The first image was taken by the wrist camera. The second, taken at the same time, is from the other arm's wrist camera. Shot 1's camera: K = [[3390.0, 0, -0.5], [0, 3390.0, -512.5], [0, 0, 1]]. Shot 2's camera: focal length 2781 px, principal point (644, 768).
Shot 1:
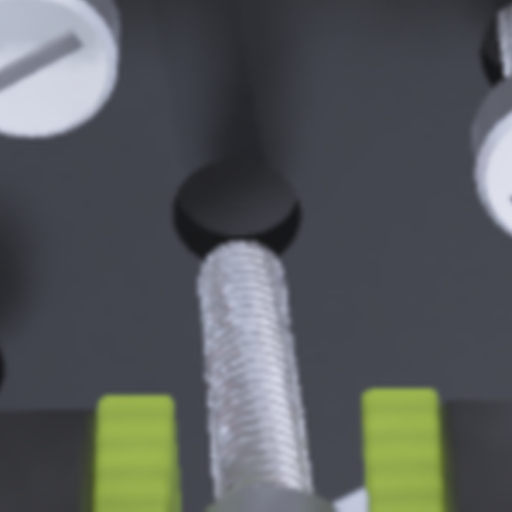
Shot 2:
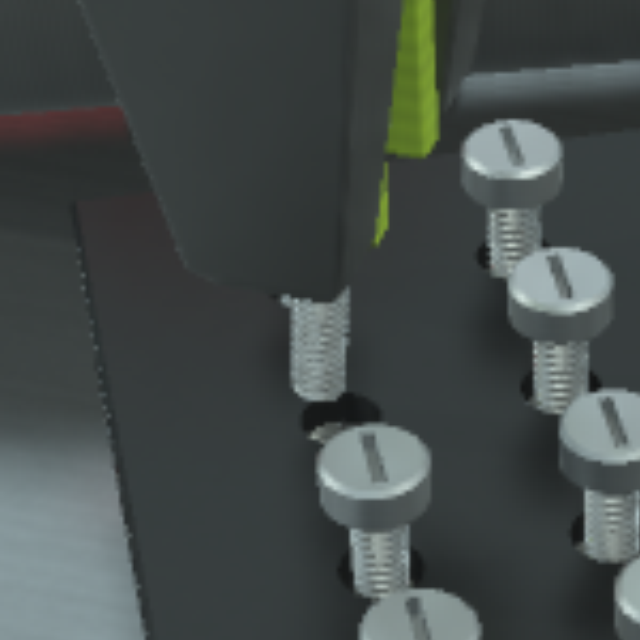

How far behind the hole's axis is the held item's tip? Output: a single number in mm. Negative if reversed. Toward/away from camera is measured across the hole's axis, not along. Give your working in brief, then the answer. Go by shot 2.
Shot 2: leading end at (319, 384), hole at (341, 418)
Shot 1: leading end at (241, 277), hole at (236, 214)
Let g be the gap along the axis, d the offset away from shot 2's camera, and s the offset to the right in shot 2
s ≈ -1.0 mm
In shot 2 it looks 1.9 mm out along the axis: 0.77 g + 0.64 d = 1.9
In shot 1 it looks 0.2 mm across the axis (right is positive): -0.9 d - 0.44 s = 0.2
Solving: g = 2.2 mm, d = 0.3 mm
Final answer: 0.3

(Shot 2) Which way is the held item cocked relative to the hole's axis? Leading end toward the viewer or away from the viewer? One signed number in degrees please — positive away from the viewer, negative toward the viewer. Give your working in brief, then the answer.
If it were straight, the held item would be seen about 51° from end-on
It's seen about 46° from end-on
Its rear end leans 51 - 46 = 5° toward the viewer, so its leading end points away from the viewer
Final answer: 5
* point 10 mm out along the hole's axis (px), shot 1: (235, 389)
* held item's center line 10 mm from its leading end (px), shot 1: (257, 435)
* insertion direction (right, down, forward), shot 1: [0.07, -0.37, 0.93]
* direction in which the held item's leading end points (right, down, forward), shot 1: [0.02, -0.28, 0.96]
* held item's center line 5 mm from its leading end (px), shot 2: (319, 316)
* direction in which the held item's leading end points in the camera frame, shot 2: [-0.09, 0.62, 0.78]
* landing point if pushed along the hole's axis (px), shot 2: (322, 416)
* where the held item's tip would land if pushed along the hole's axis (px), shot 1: (241, 240)
